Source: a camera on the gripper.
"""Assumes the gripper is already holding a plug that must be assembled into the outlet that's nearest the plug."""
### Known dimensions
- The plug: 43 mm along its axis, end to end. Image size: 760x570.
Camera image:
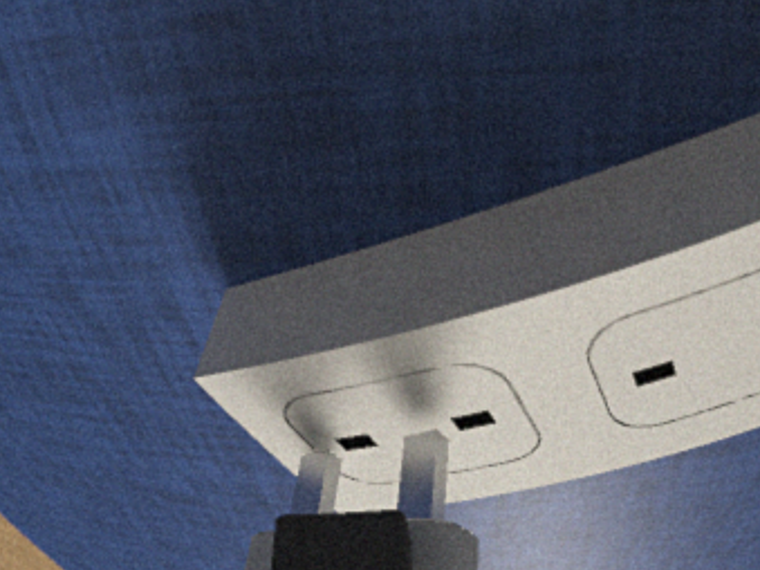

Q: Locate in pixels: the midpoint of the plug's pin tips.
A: (371, 446)
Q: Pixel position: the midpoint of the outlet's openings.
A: (413, 432)
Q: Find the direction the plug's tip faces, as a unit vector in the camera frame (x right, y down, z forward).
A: [0.12, -0.60, 0.79]
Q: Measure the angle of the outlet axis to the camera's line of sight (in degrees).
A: 58.0
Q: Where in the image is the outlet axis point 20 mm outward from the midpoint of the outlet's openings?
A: (404, 537)
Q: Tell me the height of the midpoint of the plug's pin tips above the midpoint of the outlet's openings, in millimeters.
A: 1.6
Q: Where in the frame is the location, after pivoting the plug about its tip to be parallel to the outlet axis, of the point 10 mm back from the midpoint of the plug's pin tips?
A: (365, 496)
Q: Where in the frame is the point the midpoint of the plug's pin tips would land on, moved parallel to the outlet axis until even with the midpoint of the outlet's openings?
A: (372, 439)
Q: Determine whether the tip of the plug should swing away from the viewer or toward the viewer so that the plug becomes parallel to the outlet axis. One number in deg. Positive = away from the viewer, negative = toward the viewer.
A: 4.9
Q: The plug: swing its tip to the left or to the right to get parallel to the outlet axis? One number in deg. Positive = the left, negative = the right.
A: 0.3
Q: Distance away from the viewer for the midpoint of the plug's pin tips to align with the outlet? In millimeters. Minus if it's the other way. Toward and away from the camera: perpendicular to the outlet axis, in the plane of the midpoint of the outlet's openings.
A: -3.4
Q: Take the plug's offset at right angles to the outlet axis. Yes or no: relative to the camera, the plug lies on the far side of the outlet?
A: Yes
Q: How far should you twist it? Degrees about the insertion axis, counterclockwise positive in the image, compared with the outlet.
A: -6.7
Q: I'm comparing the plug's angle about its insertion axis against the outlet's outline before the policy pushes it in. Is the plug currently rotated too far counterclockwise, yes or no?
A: Yes.
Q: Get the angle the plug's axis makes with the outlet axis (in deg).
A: 4.9
